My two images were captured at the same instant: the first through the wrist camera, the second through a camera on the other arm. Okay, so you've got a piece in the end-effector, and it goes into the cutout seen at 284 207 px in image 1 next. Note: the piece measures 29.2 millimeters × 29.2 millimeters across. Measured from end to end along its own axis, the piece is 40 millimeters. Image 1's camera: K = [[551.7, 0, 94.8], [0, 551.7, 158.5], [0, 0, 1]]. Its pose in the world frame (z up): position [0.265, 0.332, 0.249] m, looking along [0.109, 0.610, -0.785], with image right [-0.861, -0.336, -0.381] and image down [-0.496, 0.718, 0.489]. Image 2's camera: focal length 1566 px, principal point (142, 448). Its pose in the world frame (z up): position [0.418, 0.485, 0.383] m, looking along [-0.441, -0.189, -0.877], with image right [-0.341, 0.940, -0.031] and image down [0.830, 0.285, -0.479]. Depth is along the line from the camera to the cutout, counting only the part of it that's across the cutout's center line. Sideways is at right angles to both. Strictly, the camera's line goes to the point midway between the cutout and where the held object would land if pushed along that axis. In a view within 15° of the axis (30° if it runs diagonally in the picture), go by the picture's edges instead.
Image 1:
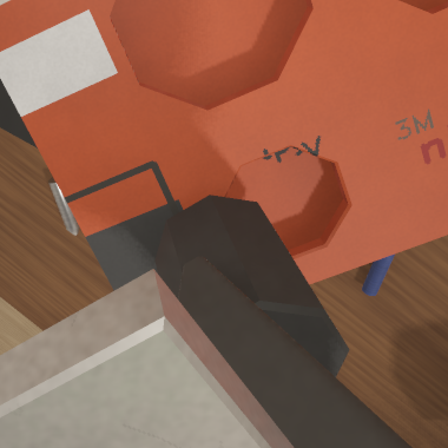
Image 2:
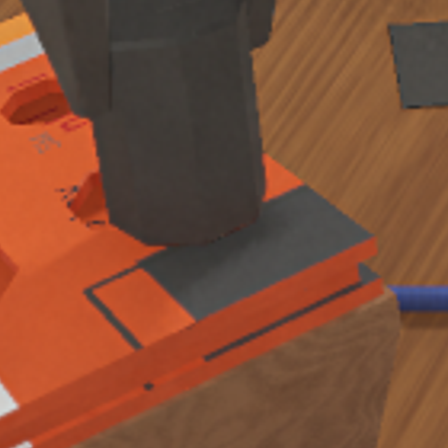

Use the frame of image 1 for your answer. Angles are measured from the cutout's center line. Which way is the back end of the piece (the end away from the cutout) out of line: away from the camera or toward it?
Away from the camera
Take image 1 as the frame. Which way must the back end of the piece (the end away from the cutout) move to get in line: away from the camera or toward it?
Toward it
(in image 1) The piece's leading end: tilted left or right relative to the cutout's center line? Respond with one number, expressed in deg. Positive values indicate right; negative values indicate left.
-1
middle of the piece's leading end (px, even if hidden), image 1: (215, 245)
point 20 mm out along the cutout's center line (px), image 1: (312, 248)
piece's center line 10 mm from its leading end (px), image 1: (225, 270)
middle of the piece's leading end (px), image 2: (189, 210)
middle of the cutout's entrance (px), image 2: (143, 187)
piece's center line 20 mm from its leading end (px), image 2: (175, 115)
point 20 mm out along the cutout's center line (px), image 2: (120, 100)
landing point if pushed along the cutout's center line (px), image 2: (192, 222)
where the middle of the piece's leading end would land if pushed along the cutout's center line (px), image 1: (213, 240)
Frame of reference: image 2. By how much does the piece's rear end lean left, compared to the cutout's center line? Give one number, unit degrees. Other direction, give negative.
-4
